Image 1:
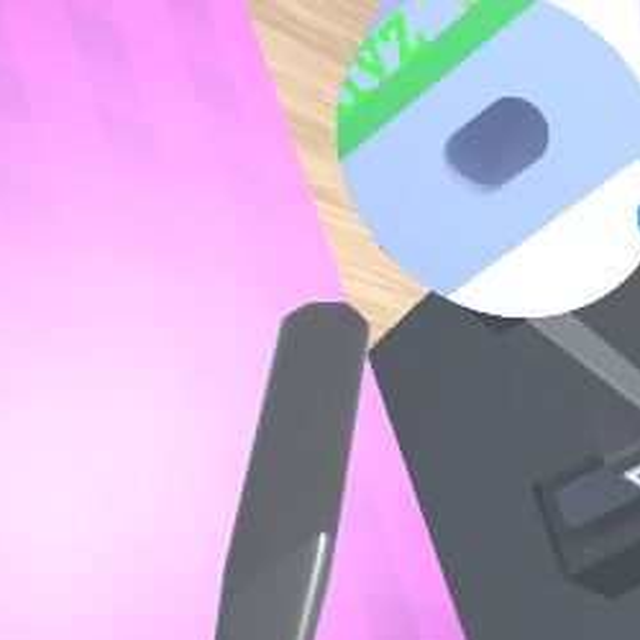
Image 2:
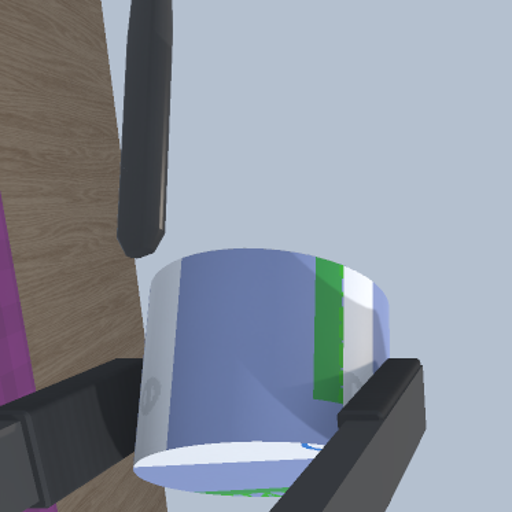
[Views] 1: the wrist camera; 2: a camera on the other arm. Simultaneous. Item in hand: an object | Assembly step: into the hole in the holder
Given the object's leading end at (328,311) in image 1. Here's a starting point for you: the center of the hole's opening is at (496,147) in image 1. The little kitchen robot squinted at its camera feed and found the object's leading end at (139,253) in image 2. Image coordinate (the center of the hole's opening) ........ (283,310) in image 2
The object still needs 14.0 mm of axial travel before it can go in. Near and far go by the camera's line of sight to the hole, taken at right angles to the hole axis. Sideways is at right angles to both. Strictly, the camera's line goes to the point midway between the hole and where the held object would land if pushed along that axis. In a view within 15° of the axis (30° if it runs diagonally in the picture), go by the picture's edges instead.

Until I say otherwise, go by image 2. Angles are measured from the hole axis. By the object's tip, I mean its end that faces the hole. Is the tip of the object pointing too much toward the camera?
No
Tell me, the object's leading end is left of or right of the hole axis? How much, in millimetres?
left, 28.3 mm
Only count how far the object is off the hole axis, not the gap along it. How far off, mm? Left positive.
28.3 mm
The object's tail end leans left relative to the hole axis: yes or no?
yes
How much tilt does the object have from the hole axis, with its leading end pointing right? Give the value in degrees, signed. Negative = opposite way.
+1.9
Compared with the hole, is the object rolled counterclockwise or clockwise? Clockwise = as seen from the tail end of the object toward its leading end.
clockwise
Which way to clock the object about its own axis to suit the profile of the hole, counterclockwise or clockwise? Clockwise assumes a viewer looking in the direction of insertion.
counterclockwise
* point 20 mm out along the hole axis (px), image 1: (476,212)
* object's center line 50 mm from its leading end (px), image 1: (280,559)
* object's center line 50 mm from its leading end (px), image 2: (149,44)
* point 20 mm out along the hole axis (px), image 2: (286,228)
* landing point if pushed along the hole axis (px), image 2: (133,313)
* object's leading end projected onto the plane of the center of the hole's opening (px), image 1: (348,263)
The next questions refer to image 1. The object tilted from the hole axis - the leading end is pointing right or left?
left
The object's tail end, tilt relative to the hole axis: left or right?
right
